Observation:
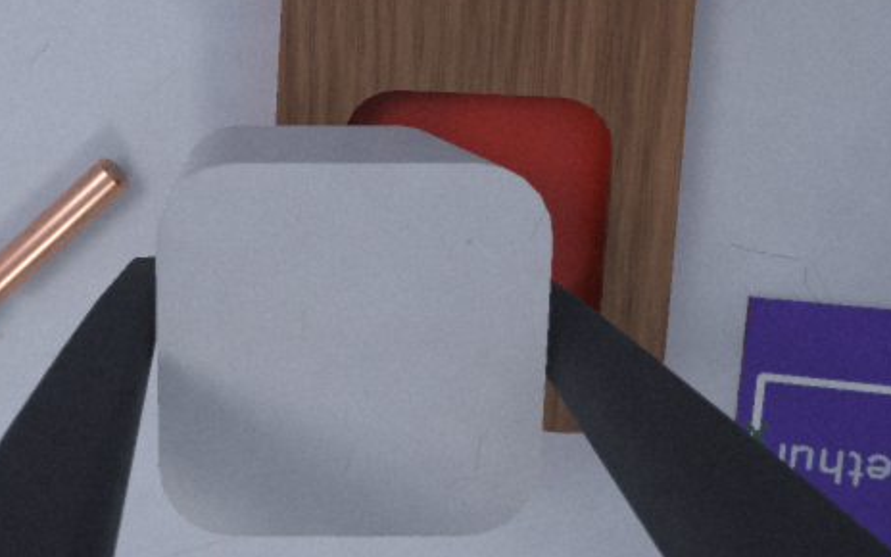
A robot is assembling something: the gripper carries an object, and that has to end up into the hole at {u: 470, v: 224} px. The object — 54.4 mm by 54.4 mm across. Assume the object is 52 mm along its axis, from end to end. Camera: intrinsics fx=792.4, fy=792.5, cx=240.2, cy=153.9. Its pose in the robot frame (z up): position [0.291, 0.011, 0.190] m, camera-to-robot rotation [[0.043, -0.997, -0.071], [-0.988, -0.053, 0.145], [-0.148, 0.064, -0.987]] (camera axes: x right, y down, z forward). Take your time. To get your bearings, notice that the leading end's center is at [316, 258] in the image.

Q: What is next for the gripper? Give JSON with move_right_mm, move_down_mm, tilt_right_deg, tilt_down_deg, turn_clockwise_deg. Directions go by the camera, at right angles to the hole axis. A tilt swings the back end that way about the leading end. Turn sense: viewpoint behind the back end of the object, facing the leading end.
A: {"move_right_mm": 31.8, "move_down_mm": -6.1, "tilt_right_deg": -8, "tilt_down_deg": -4, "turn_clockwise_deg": 2}

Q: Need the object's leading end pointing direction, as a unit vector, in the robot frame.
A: [0.06, 0.15, -0.99]

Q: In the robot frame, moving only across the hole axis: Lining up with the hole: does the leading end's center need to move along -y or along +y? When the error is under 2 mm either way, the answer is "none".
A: -y

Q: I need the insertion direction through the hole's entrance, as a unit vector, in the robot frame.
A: [0.00, 0.00, -1.00]
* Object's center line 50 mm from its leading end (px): [350, 351]
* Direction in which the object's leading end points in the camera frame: [0.00, -0.13, 0.99]

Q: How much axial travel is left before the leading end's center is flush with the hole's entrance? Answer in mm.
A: Hard to tell when looking along the axis: roughly 4 to 22 mm. A side view would settle it.
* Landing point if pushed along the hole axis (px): [319, 248]
